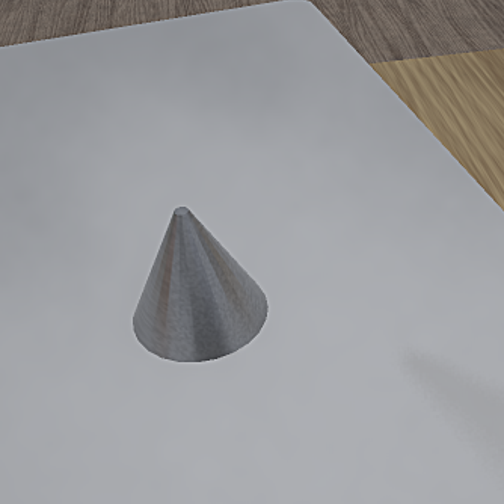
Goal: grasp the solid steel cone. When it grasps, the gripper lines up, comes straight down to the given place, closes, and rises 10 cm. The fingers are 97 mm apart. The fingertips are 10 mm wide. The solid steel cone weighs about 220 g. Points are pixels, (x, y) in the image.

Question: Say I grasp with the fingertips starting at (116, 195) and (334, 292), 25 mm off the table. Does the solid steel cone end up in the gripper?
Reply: No
